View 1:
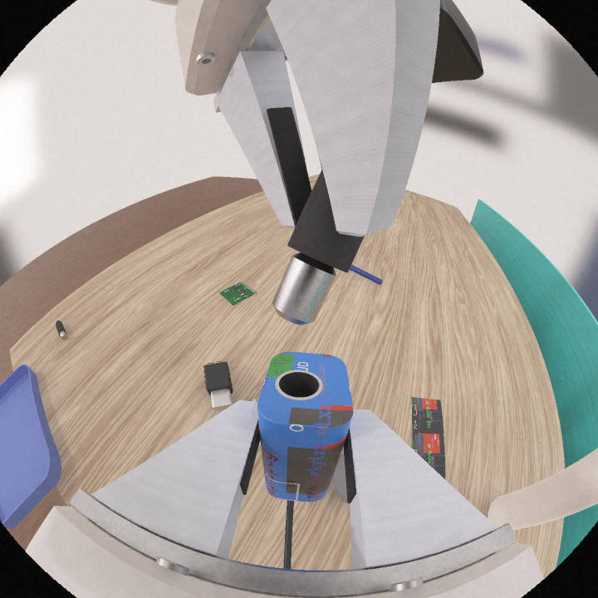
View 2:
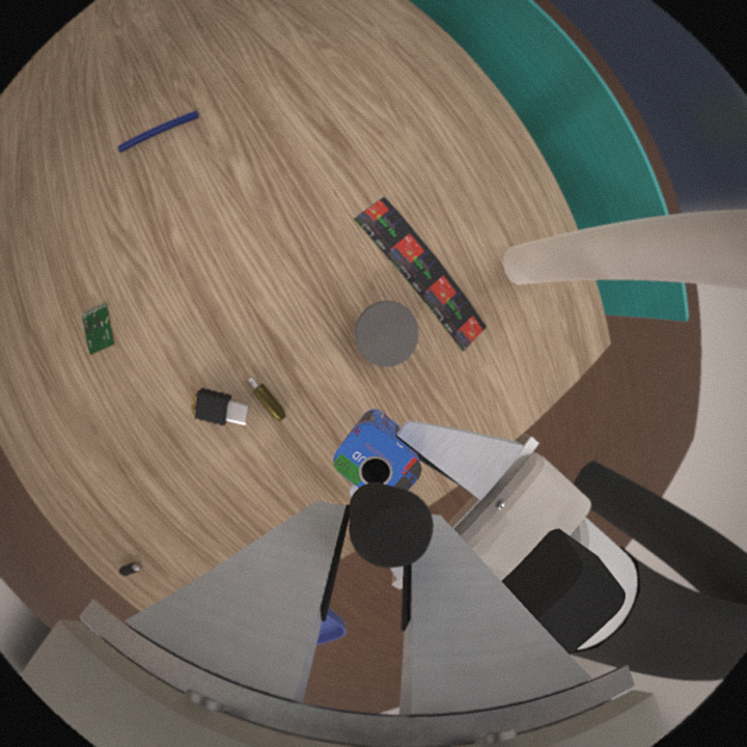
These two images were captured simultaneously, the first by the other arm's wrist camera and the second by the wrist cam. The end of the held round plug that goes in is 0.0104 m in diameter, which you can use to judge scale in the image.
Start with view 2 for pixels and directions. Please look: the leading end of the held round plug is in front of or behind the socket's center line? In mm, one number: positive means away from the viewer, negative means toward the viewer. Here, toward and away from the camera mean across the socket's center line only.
3

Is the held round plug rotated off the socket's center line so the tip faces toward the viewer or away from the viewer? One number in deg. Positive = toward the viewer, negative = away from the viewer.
-21

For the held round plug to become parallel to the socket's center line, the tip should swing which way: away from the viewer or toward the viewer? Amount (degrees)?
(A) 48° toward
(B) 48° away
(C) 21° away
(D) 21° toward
D

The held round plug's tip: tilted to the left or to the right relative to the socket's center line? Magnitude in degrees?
5° left

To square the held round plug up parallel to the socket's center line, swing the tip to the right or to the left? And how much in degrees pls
5° right

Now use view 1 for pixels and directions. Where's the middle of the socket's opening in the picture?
[299, 384]

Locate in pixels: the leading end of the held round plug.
[291, 316]

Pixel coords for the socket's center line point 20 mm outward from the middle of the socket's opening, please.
[303, 317]

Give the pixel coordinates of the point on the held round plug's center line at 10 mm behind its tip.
[309, 275]

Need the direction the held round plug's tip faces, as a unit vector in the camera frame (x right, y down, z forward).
[-0.40, 0.89, 0.23]

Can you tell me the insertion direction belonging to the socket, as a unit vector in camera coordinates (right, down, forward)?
[-0.05, 0.94, 0.33]

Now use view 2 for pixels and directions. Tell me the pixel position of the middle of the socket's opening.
[375, 471]

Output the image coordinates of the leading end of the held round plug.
[371, 502]

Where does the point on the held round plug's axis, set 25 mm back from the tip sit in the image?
[379, 512]

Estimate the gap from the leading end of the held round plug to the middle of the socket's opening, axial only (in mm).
21

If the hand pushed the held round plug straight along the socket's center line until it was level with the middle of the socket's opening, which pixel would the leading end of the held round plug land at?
[375, 479]

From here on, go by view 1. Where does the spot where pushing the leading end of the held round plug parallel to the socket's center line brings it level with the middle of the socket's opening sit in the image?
[288, 387]

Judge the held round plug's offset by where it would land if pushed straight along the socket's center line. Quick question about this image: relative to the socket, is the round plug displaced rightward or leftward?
It's displaced leftward.

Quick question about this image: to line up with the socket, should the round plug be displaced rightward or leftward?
It should be displaced rightward.
